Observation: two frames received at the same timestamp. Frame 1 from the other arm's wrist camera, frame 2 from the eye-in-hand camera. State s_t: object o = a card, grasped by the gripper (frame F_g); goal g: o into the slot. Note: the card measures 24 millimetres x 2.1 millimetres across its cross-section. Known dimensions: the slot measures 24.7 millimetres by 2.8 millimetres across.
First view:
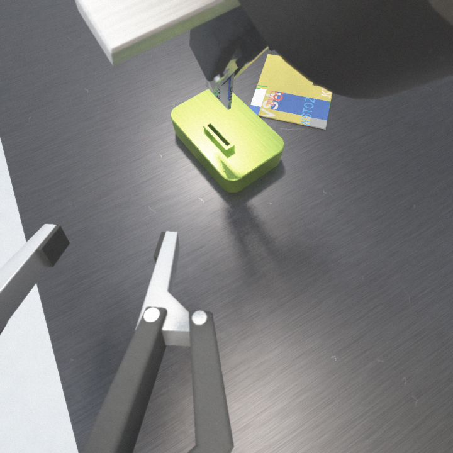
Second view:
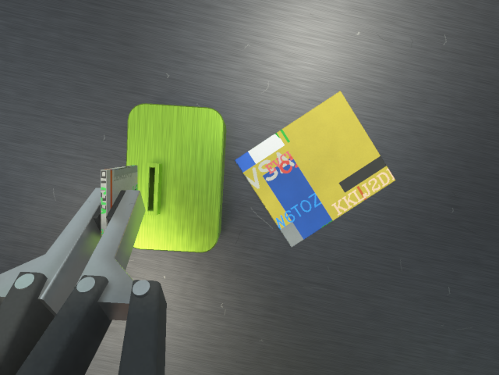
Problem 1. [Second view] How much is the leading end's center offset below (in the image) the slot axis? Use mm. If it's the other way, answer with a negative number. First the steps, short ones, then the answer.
Leading end at (135, 190), slot at (151, 189)
Gap along the axis ≈ 29.4 mm
Pushed straight in, it lands at (155, 187)
Its miss has a component of 1.3 px up in the image
Scale that way ≈ 1.75 px/mm
Offset = 1.3 / 1.75 = 0.7 mm
Final answer: -0.7

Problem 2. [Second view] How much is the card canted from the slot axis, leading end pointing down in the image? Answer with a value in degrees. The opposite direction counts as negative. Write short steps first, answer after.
Leading end at (135, 190)
30 mm back along its center line: (106, 202)
If it were straight, that would be at (101, 196)
The difference has a component of 7.1 px down in the image
At about 2.79 px/mm, that's 7.1 / 2.79 = 2.5 mm
Its tail end leans asin(2.5 / 30) = 5° that way, so its leading end points up in the image
Final answer: -5

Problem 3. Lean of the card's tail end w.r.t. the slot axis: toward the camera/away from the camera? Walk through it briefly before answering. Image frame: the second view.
If it were straight, the card would be seen about 22° from end-on
It's seen about 21° from end-on
Its tail end leans 22 - 21 = 1° toward the camera, so its leading end points away from the camera
Final answer: Toward

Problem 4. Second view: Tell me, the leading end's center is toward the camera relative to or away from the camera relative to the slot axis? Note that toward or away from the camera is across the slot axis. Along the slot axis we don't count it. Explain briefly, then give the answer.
The second view: leading end at (135, 190), slot at (151, 189)
The first view: leading end at (218, 97), slot at (218, 134)
Let g be the gap along the axis, d the offset away from the second view's camera, and s the offset downward in the second view
s ≈ -0.7 mm
In the second view it looks 7.0 mm out along the axis: 0.33 g + 0.94 d + 0.01 s = 7.0
In the first view it looks 21.8 mm out along the axis: 0.68 g - 0.54 d - 0.5 s = 21.8
Solving: g = 29.3 mm, d = -2.8 mm
Final answer: Toward
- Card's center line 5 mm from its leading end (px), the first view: (218, 90)
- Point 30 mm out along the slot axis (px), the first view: (216, 99)
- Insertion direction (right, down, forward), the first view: [0.02, 0.37, 0.93]
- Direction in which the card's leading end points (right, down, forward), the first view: [-0.07, 0.34, 0.94]
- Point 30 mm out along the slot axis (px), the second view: (129, 193)
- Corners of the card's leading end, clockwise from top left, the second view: (133, 164), (137, 165), (137, 215), (132, 215)
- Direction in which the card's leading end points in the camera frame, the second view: [-0.06, -0.14, 0.99]
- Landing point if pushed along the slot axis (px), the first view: (220, 131)

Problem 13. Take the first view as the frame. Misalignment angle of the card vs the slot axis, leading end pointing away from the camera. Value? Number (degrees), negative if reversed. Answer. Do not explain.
2

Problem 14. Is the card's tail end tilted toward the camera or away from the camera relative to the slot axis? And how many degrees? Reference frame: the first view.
Toward, 2 degrees
